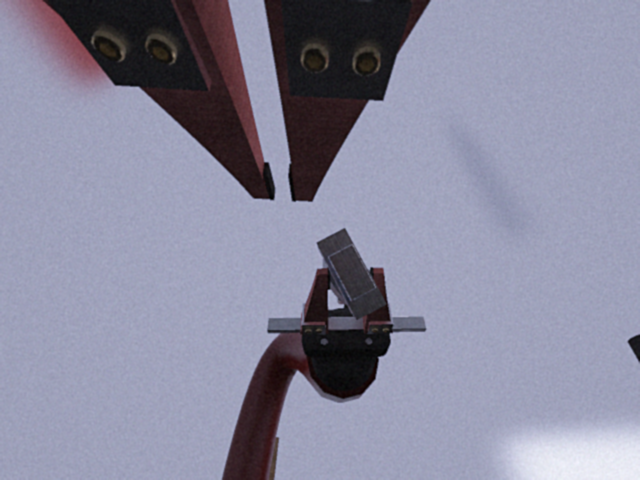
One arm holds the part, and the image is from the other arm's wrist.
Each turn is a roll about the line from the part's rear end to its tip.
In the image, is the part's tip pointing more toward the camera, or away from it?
Toward

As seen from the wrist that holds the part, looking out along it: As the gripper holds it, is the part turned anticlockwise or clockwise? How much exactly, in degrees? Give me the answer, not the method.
Clockwise, 27 degrees

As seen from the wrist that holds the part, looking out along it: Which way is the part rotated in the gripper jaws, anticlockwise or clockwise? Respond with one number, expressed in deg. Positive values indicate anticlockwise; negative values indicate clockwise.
-27

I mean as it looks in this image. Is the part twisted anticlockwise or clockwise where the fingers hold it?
Anticlockwise

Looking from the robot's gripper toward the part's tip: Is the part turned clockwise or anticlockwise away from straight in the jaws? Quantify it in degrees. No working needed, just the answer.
Clockwise, 27 degrees
